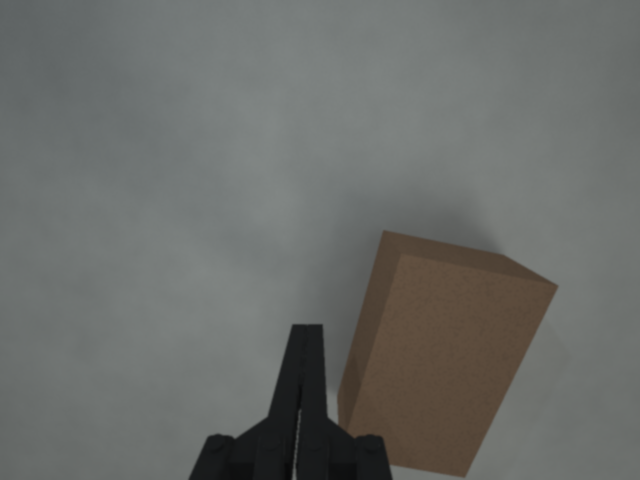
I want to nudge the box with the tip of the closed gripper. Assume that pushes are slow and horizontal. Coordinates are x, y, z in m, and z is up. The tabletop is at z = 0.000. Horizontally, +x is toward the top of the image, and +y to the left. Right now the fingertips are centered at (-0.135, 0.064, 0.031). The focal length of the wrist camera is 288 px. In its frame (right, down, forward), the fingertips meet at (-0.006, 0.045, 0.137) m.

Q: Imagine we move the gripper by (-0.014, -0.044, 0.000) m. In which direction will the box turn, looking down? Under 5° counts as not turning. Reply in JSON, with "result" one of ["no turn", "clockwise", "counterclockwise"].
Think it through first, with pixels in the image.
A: The push goes from (307, 334) to (398, 359).
In the image, it goes mostly right.
The center of mass is at (423, 353). Projected to the push's height, it's at (431, 368).
The push's line passes through the center of mass.
Pushing right, through the center of mass, slides it with almost no turn.
Answer: {"result": "no turn"}

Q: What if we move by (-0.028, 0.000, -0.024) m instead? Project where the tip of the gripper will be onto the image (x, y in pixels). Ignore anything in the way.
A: (310, 351)

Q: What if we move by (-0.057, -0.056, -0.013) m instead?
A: (408, 409)

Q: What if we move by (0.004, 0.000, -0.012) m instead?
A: (309, 312)

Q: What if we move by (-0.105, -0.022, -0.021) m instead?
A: (345, 454)

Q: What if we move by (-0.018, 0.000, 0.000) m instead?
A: (308, 365)

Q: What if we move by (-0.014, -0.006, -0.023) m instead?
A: (321, 331)
